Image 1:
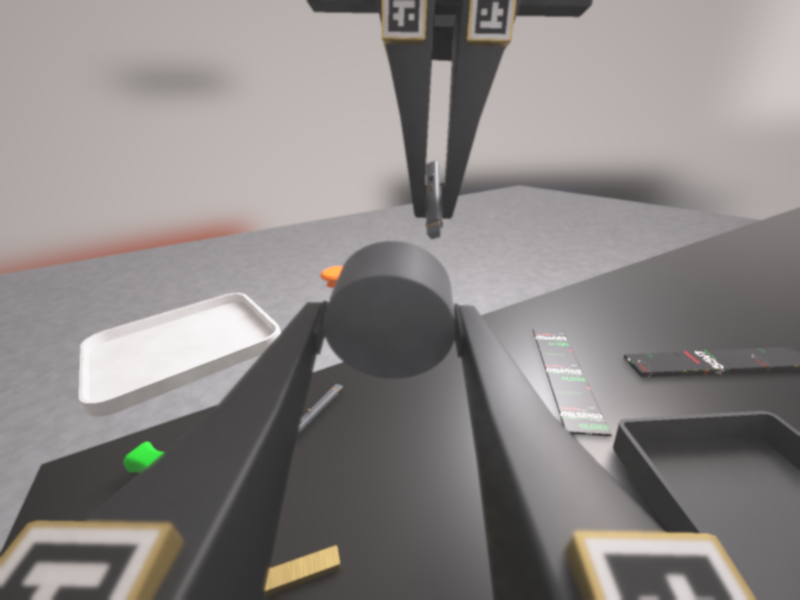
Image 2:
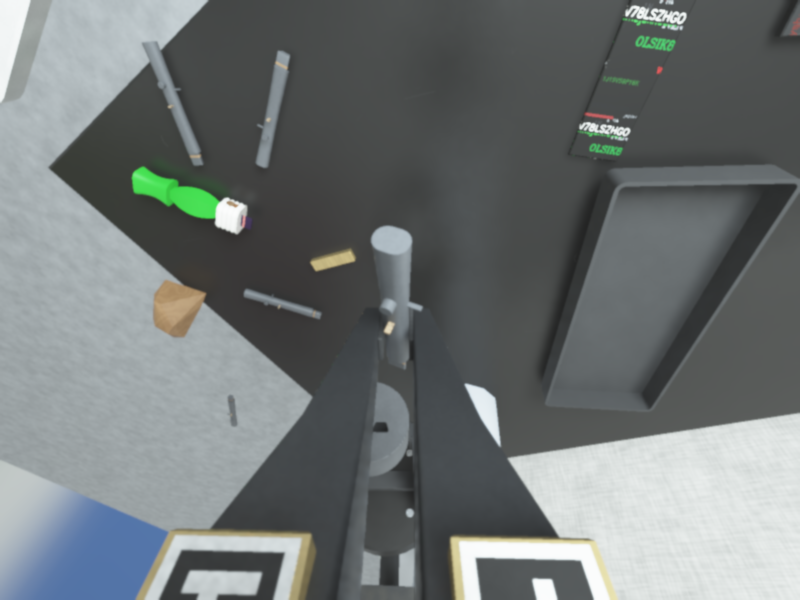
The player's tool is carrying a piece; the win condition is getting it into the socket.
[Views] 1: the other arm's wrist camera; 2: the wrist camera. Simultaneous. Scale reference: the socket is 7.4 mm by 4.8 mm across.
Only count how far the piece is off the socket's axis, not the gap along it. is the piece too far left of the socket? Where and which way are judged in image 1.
no
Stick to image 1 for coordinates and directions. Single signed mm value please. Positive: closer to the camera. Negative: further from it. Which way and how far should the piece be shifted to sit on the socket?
5
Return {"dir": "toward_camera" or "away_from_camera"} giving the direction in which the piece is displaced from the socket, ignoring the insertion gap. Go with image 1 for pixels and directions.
{"dir": "away_from_camera"}
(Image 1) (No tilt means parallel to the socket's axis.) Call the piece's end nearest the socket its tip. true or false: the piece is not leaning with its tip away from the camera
false
